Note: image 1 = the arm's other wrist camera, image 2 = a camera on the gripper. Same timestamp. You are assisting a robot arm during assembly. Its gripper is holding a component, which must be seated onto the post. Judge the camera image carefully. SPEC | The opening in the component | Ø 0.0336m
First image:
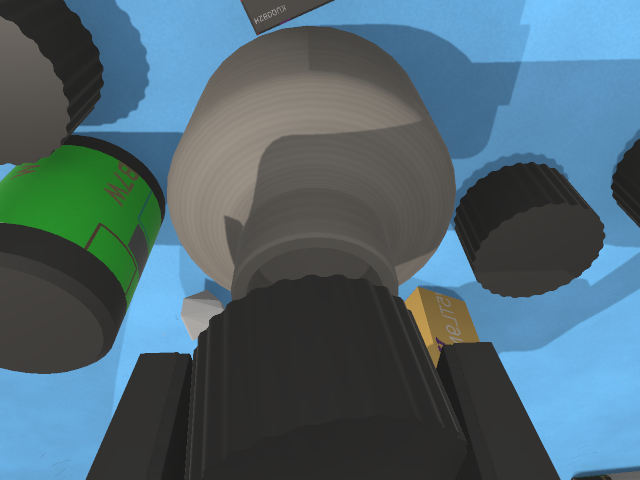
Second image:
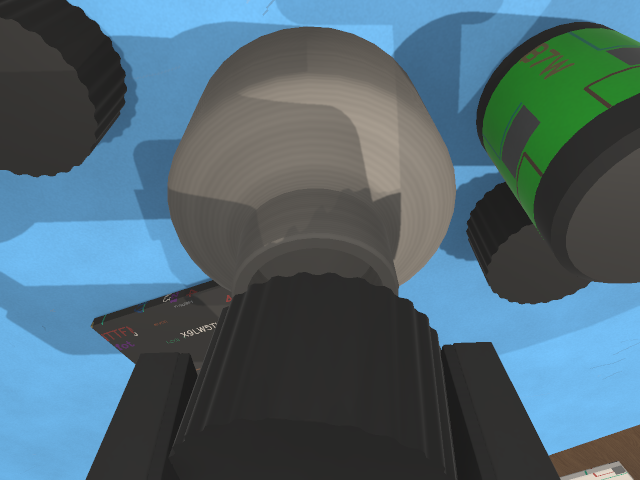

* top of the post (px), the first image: [315, 299]
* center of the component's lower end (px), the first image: [308, 354]
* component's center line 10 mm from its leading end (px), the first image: [317, 408]
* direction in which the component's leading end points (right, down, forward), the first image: [-0.16, -0.63, 0.76]
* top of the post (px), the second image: [315, 299]
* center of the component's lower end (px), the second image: [325, 351]
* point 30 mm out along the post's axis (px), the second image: [320, 462]
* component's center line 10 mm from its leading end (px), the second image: [319, 407]
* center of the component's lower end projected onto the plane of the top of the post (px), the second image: [323, 298]
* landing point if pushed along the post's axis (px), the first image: [307, 300]
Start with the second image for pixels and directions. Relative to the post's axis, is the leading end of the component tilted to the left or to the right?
right
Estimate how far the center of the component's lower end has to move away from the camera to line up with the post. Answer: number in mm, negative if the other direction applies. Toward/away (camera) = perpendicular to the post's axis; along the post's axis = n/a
0.3
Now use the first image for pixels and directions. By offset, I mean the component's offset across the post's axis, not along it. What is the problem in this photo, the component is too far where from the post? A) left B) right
A
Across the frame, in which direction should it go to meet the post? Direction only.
right
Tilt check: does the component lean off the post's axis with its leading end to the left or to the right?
left
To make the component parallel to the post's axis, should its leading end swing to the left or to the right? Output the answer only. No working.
right
